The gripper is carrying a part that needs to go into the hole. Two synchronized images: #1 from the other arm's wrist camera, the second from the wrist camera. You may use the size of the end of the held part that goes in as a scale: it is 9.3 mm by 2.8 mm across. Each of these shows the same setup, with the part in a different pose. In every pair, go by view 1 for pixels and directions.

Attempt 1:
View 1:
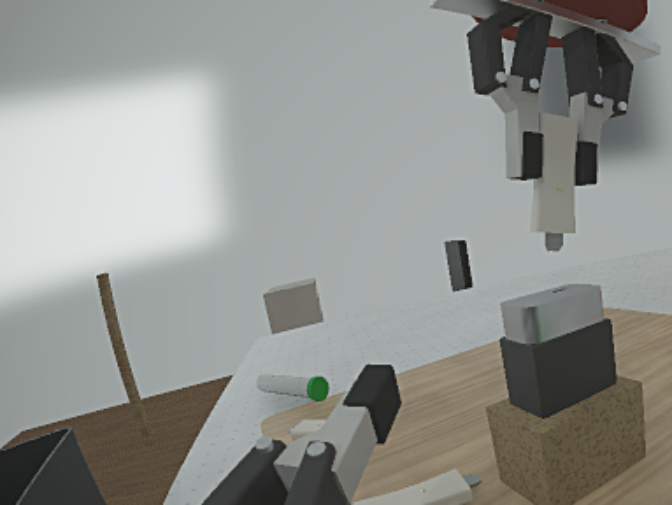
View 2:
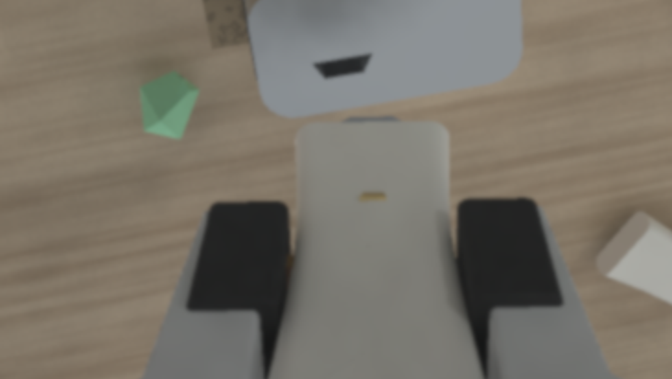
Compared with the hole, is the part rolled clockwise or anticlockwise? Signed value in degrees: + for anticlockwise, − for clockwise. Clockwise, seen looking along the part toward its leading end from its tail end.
-5

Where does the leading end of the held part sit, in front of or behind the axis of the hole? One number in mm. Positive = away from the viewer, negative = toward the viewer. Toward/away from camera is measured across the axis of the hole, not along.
-1.0

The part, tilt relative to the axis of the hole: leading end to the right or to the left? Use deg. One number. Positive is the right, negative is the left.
-9

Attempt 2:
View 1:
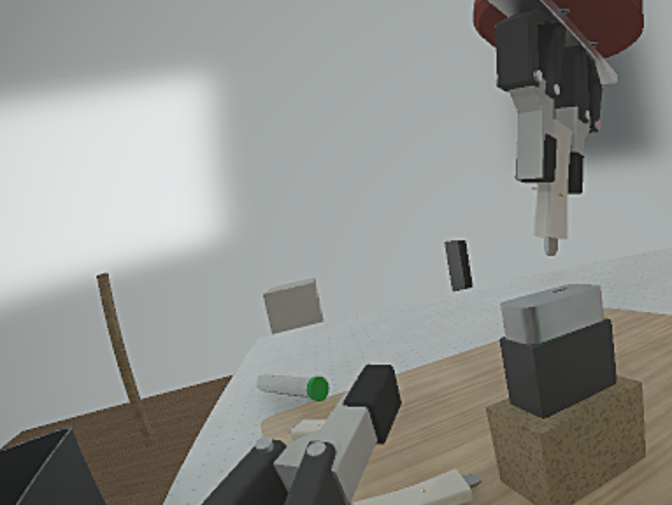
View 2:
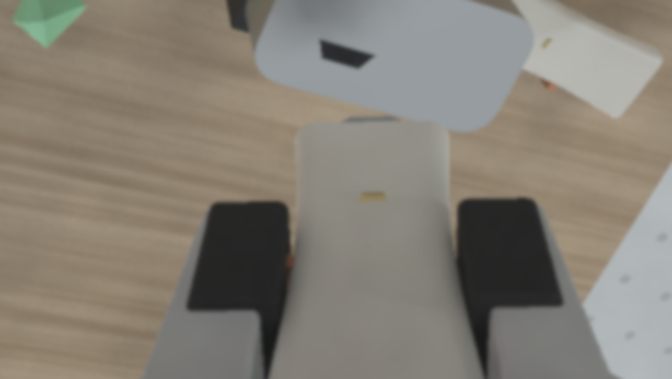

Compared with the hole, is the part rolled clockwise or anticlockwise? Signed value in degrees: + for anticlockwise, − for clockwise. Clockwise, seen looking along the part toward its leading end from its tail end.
24

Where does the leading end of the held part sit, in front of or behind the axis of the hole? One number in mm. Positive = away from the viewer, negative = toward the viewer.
0.0

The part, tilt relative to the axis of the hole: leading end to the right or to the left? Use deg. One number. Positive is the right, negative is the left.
-10

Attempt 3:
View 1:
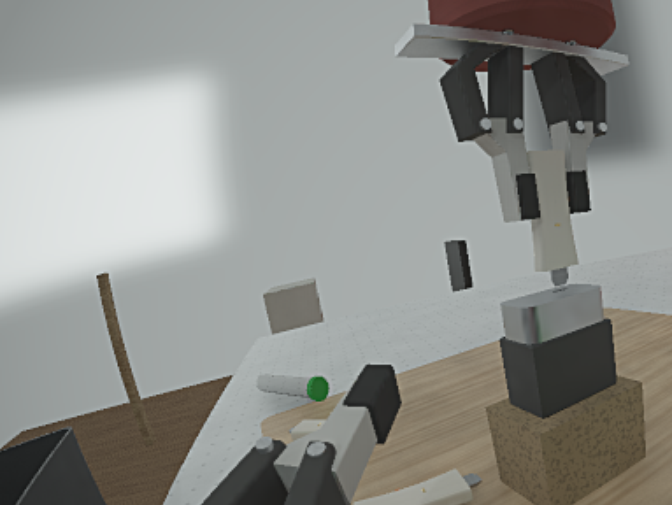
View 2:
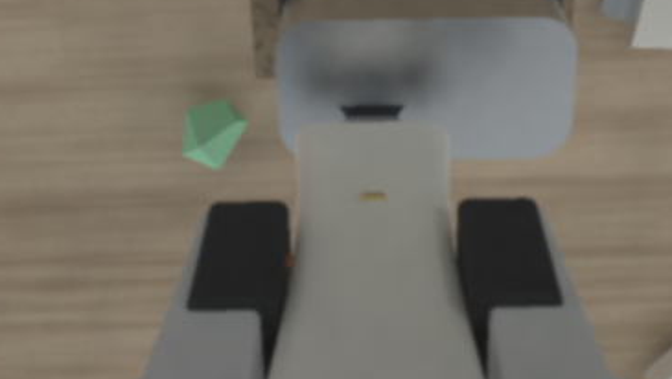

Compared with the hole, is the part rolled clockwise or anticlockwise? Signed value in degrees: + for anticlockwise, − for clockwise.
0

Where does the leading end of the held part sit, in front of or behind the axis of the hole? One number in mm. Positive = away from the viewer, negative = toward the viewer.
0.1

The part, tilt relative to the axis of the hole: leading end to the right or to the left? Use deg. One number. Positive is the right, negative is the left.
0

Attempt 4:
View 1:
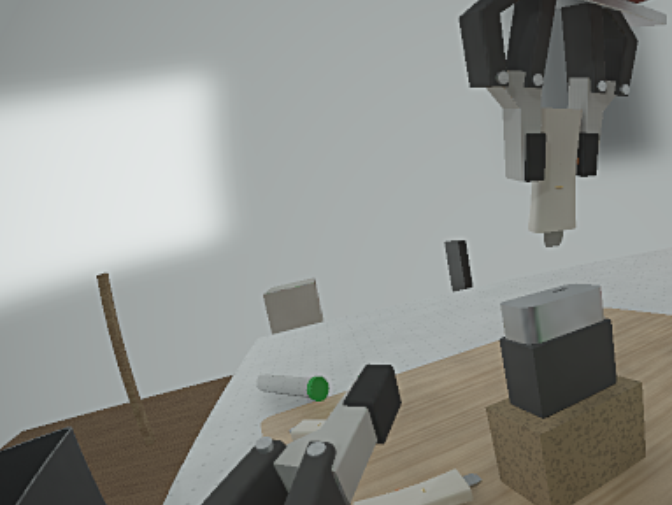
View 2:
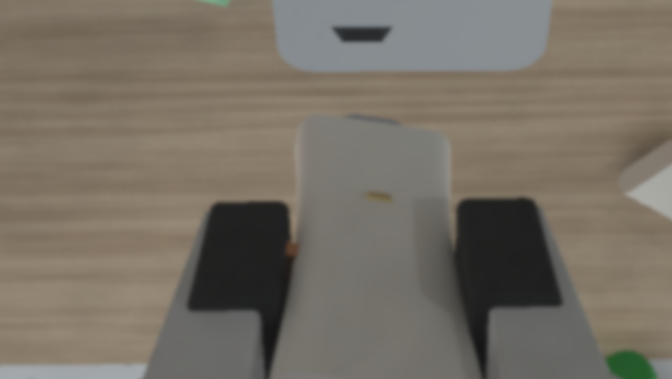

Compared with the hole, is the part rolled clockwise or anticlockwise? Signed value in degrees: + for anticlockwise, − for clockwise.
-10

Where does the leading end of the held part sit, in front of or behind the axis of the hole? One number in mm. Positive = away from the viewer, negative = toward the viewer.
-1.1

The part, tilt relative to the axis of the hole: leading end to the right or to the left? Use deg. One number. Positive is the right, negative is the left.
-9
